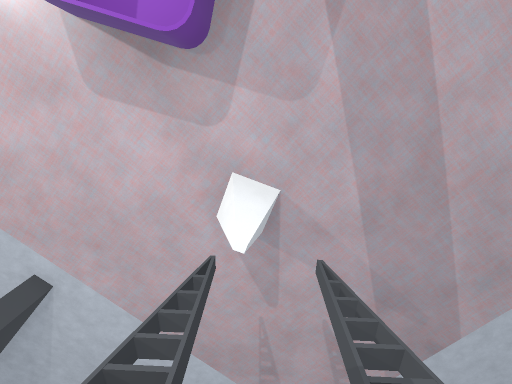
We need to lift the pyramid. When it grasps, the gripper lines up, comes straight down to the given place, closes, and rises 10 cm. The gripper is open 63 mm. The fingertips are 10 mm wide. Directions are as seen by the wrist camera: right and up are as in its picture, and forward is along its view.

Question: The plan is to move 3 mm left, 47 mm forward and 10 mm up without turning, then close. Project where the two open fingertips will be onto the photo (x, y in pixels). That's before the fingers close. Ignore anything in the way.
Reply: [221, 233] and [297, 236]

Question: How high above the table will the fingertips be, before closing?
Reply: 41 mm

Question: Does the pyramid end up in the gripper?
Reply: Yes

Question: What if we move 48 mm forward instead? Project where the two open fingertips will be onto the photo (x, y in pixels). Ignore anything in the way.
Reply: [225, 245] and [301, 248]

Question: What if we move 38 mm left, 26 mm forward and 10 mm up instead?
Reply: [169, 237] and [255, 241]

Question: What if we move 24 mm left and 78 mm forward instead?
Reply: [204, 238] and [269, 240]

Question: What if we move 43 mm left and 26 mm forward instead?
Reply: [162, 251] and [248, 255]
